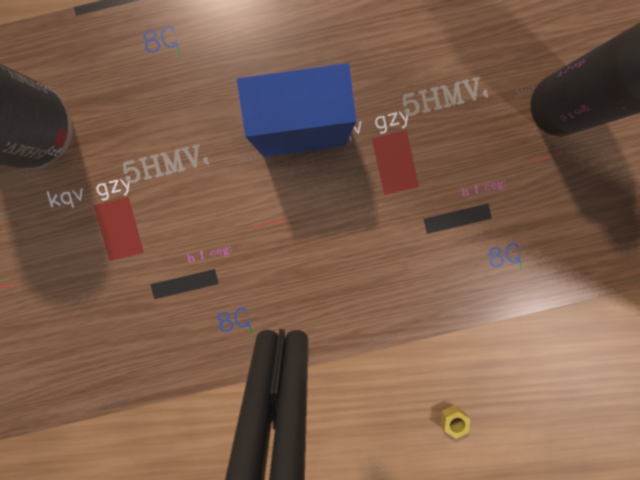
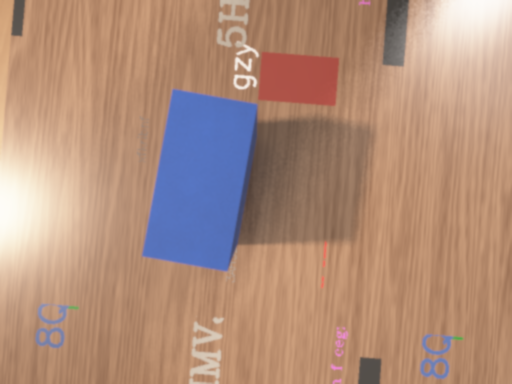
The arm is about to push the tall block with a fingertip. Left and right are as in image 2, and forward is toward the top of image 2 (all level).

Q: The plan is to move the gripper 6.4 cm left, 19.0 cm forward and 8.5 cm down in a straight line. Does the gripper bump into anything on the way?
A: No.
